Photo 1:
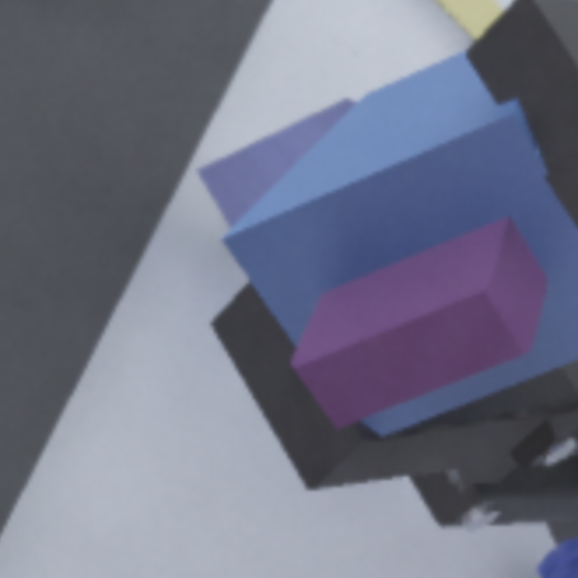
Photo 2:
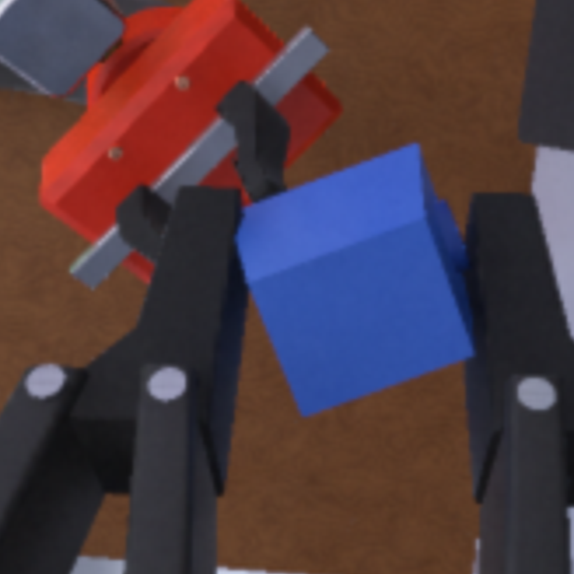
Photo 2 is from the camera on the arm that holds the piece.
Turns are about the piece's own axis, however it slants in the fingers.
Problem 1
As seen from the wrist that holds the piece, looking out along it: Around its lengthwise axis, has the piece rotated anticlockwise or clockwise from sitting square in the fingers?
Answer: Anticlockwise

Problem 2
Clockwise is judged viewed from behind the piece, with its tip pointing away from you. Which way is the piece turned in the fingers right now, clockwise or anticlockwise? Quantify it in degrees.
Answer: 21.7° anticlockwise

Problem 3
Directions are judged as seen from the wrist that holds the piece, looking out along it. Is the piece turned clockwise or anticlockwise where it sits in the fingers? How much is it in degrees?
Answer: 21.7° anticlockwise

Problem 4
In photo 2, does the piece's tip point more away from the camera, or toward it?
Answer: Away

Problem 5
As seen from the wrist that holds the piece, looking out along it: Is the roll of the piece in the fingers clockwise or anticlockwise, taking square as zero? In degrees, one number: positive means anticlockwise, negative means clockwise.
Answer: 21.7
